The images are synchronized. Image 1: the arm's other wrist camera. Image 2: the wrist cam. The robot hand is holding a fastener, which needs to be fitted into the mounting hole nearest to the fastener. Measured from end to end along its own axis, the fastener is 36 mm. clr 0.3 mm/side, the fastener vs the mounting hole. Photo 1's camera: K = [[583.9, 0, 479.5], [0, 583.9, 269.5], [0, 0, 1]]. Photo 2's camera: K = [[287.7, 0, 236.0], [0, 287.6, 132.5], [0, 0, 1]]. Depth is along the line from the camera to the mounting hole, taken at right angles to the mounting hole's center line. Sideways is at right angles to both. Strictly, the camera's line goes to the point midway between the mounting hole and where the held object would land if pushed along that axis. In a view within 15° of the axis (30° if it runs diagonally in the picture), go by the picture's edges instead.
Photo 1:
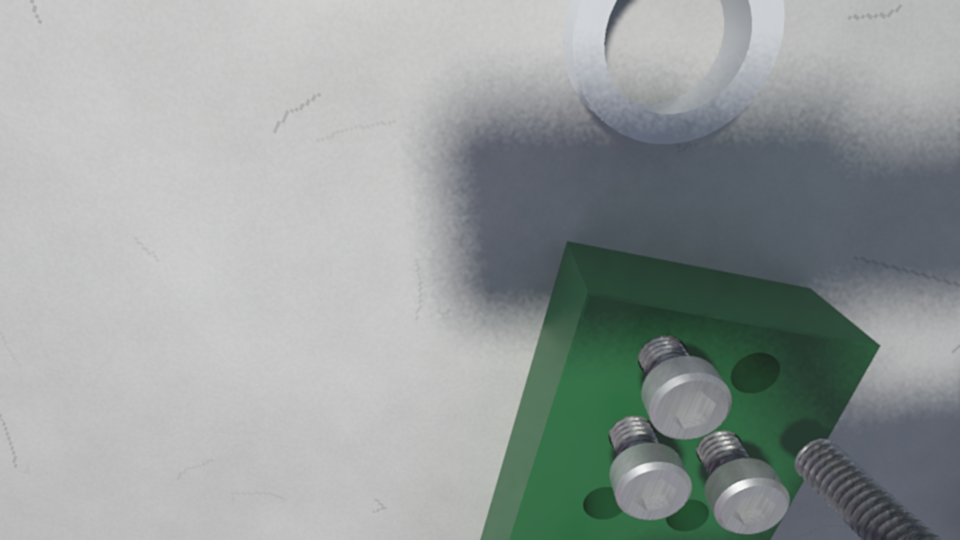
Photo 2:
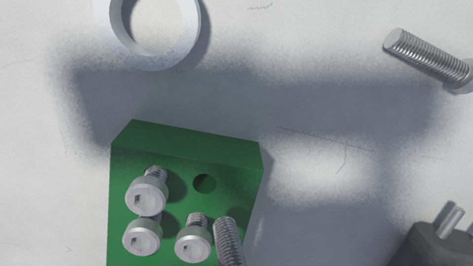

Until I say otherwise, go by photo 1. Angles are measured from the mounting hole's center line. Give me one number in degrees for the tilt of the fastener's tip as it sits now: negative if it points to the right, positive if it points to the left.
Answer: +7.7°
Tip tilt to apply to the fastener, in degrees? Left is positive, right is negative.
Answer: -7.7°
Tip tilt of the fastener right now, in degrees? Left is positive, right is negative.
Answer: +7.7°
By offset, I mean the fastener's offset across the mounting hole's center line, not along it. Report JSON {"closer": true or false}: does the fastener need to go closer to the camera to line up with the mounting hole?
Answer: {"closer": true}
